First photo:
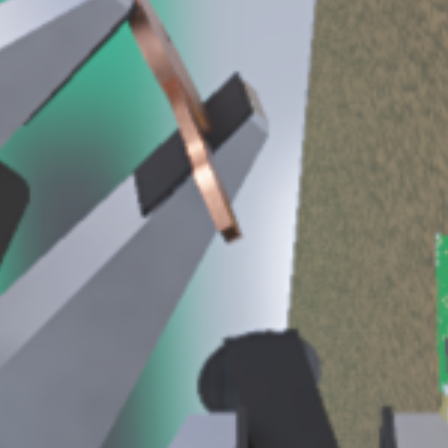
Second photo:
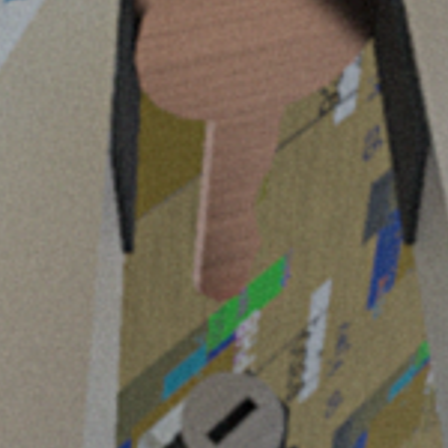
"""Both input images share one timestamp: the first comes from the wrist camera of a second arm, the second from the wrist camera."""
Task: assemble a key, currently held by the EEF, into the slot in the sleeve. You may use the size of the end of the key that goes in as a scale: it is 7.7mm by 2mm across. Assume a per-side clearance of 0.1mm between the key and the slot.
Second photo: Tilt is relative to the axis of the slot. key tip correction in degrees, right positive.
3
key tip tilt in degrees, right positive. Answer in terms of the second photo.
-3
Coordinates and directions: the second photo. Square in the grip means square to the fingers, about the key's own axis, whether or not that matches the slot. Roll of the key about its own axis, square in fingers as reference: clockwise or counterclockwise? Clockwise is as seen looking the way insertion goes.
counterclockwise
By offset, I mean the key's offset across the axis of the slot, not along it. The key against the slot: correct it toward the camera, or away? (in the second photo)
toward the camera
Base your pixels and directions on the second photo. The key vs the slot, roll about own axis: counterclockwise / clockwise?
clockwise
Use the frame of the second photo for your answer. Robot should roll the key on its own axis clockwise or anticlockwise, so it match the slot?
anticlockwise
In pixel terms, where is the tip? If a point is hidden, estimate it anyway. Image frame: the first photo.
(229, 234)
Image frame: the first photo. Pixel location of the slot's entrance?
(259, 379)
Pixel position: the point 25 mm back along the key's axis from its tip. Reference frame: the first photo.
(191, 131)
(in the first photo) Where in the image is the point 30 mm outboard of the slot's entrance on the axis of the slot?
(214, 228)
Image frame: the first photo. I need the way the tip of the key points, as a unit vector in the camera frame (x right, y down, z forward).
[0.24, 0.65, -0.72]
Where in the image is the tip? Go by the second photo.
(225, 291)
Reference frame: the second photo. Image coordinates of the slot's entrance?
(232, 420)
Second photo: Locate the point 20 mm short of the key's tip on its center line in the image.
(238, 187)
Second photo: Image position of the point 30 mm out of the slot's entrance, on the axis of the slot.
(235, 294)
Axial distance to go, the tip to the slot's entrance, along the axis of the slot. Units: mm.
28.6 mm
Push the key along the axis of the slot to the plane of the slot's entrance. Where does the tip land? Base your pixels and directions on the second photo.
(223, 412)
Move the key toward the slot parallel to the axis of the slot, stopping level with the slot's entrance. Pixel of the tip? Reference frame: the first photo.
(275, 378)
